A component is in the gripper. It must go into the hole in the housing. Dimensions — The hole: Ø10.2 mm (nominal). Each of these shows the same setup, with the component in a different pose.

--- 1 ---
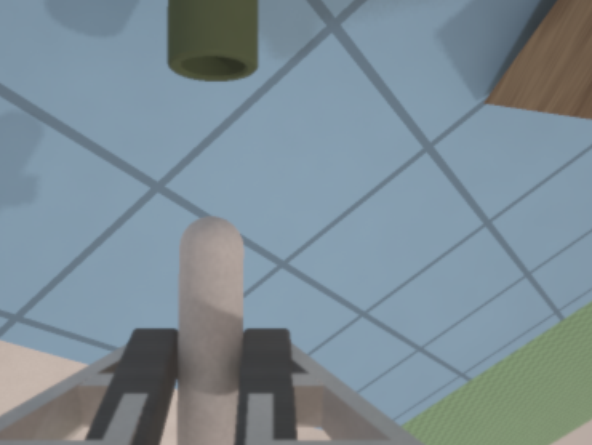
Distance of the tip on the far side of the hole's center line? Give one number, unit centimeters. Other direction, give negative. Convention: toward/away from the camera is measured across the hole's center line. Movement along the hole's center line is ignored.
-0.2
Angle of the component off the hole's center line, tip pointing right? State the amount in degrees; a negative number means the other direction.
0
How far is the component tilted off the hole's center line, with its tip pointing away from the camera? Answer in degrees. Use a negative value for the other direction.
2
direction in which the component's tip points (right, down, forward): [0.00, -1.00, 0.05]
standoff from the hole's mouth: 2.4 cm

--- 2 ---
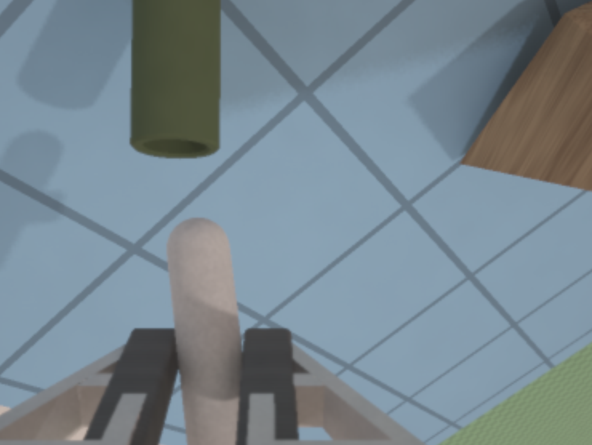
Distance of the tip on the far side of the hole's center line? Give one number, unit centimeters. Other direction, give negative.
-0.1
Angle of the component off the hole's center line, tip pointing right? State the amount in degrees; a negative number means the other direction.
-7
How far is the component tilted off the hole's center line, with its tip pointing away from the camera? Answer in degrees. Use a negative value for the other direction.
6
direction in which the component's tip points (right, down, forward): [-0.13, -0.98, 0.16]
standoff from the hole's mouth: 1.1 cm

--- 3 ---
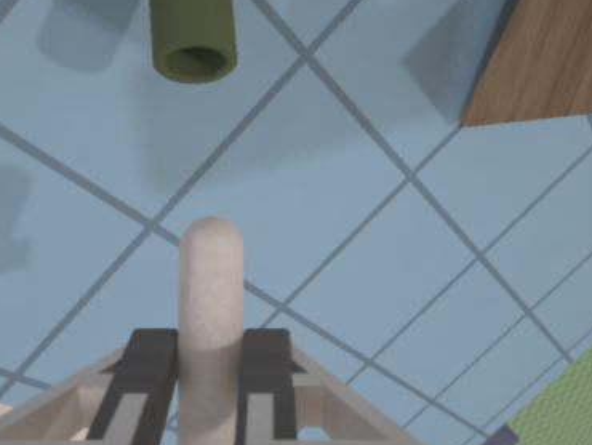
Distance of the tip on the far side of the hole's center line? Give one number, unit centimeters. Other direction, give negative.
-0.3
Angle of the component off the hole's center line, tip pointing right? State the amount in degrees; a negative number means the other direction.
5
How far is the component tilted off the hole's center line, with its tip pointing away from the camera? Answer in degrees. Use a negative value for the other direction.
-8
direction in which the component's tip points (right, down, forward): [0.00, -1.00, 0.07]
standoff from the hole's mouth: 2.7 cm

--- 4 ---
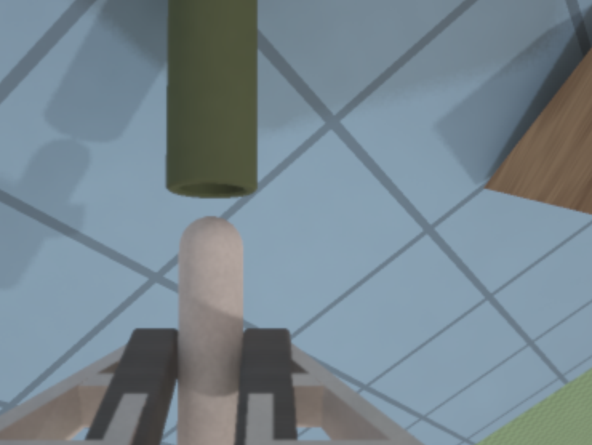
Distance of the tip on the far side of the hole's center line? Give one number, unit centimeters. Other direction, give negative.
0.0
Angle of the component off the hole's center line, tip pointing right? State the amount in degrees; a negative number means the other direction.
0
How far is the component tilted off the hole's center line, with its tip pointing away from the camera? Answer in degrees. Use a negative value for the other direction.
0
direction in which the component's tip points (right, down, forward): [0.00, -1.00, 0.08]
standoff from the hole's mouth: 0.4 cm

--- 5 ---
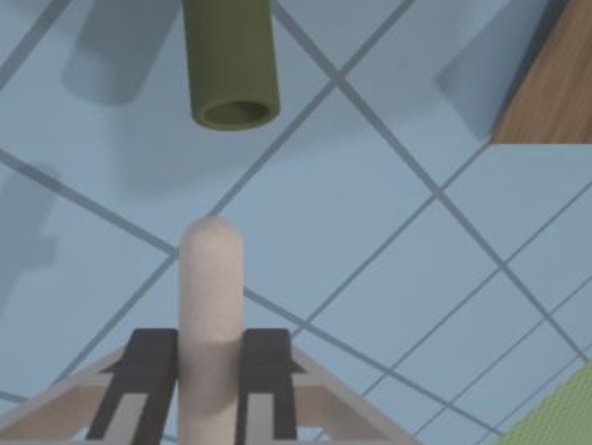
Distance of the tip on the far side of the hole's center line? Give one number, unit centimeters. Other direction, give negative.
0.0
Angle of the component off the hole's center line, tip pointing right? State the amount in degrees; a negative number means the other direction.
5
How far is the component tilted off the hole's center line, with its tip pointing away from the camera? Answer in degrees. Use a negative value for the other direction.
-5
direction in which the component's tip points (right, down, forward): [0.00, -1.00, 0.07]
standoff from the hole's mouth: 1.6 cm

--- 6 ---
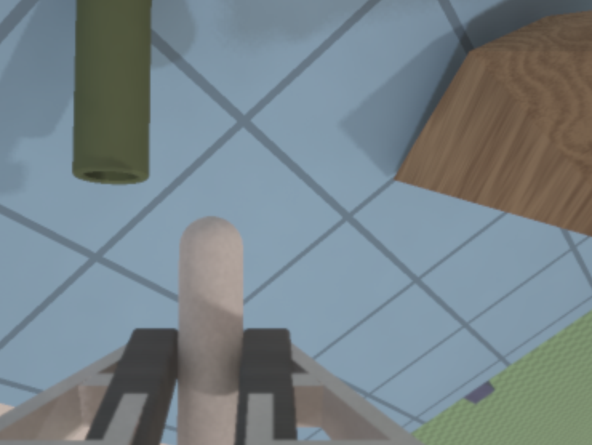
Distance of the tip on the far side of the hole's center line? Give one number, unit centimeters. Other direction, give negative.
-2.5
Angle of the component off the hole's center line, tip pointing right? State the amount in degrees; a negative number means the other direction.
0
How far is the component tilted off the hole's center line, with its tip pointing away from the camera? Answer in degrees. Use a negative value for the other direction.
0
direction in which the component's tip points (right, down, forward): [0.00, -1.00, 0.07]
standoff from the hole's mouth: 1.1 cm
